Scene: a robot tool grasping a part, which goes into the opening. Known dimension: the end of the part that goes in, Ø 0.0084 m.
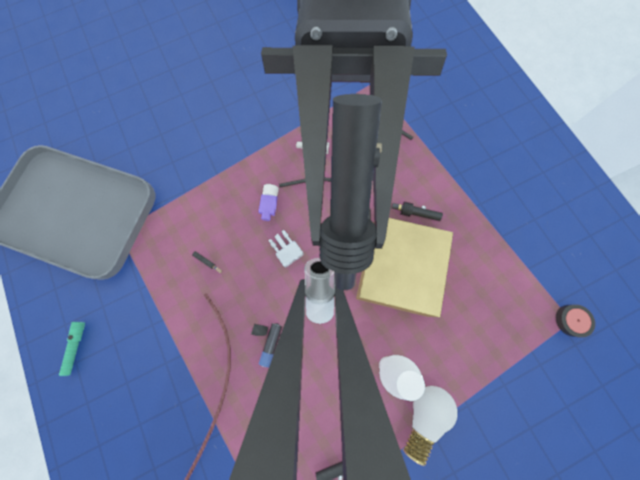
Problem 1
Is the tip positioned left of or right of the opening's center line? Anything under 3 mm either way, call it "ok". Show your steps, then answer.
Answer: Tip at [344, 282], opening at [319, 267]
Gap along the axis ≈ 5.4 mm
Pushed straight in, it lands at [343, 292]
Its miss has a component of 24.5 px right
Scale that way ≈ 2.43 px/mm
Offset = 24.5 / 2.43 = 10.1 mm
=> Right
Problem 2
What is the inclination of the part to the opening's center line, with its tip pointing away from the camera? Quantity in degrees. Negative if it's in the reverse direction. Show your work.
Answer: If it were straight, the part would be seen about 45° from end-on
It's seen about 45° from end-on
Its rear end leans 45 - 45 = 0°
=> 0
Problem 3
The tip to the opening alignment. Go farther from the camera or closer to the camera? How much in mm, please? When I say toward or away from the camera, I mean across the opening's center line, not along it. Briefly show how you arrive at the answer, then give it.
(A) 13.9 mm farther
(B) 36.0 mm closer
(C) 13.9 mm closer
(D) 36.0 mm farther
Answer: Tip at [344, 282], opening at [319, 267]
Gap along the axis ≈ 5.4 mm
Pushed straight in, it lands at [343, 292]
Its miss has a component of 24.1 px closer to the camera
Scale that way ≈ 1.73 px/mm
Offset = 24.1 / 1.73 = 13.9 mm
=> A
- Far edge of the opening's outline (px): [320, 260]
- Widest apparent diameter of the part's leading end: 21 px
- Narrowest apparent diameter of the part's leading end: 15 px
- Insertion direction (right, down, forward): [0.00, 0.79, 0.61]
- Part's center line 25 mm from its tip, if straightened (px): [348, 229]
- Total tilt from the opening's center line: 0°
